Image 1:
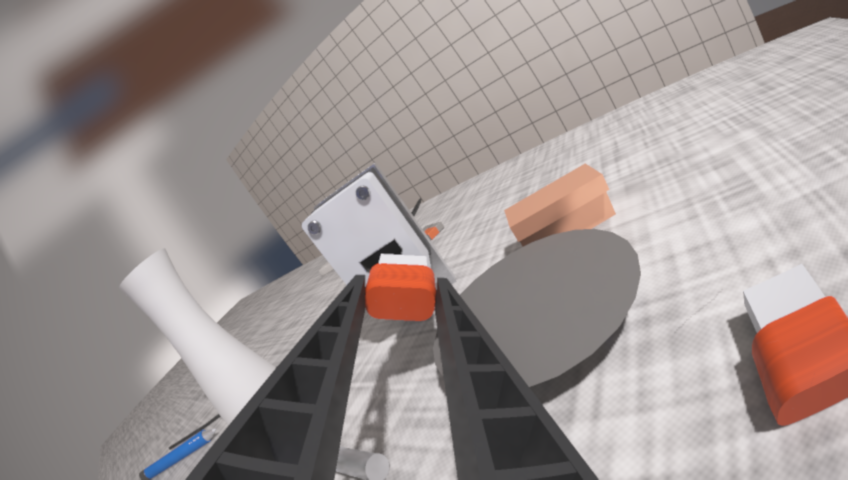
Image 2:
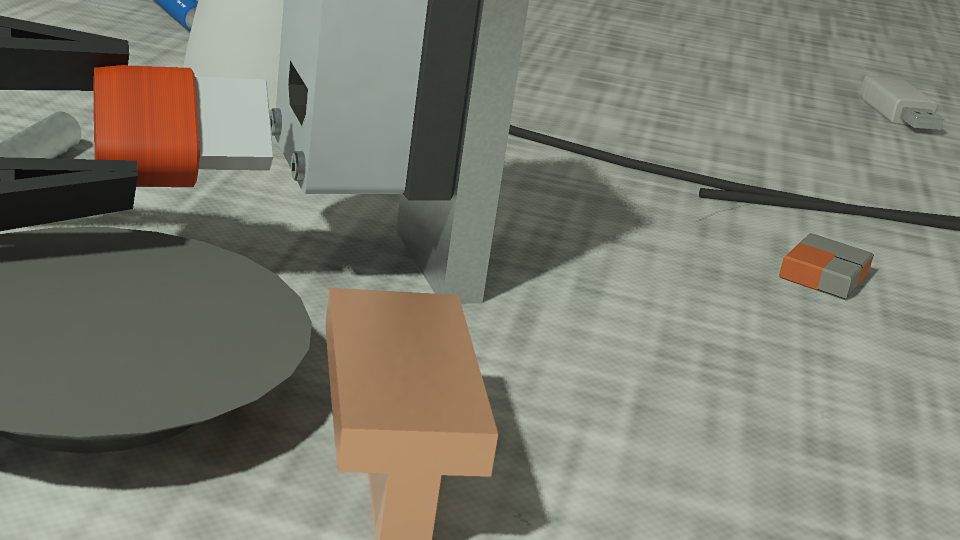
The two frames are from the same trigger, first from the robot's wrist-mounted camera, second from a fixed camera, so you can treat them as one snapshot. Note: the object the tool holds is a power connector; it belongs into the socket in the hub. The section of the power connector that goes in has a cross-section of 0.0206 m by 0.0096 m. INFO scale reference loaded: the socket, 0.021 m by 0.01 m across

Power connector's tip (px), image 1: [403, 264]
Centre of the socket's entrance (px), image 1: [382, 258]
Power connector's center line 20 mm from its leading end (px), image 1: [401, 283]
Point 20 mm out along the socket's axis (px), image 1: [379, 275]
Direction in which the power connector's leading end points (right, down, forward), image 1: [-0.02, -0.32, 0.95]
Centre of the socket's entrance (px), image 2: [297, 94]
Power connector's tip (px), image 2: [267, 129]
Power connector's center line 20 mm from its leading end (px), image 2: [177, 127]
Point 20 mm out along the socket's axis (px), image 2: [210, 92]
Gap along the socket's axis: 8.1 mm
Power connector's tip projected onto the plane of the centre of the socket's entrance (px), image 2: [302, 129]
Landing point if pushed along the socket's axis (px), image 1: [403, 258]
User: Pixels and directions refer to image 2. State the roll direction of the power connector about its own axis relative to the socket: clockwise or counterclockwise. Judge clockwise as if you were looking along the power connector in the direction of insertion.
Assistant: Clockwise
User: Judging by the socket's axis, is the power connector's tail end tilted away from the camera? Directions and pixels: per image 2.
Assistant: Yes
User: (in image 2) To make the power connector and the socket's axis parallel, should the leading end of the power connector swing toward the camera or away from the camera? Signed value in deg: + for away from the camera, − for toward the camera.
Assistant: 2
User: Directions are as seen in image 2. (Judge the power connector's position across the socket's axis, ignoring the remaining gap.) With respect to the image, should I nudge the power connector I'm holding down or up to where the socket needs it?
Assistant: up
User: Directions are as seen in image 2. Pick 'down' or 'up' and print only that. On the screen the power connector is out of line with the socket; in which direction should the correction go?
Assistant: up
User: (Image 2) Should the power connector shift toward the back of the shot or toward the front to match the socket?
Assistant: Toward the back
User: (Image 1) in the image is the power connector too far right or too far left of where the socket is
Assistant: too far right
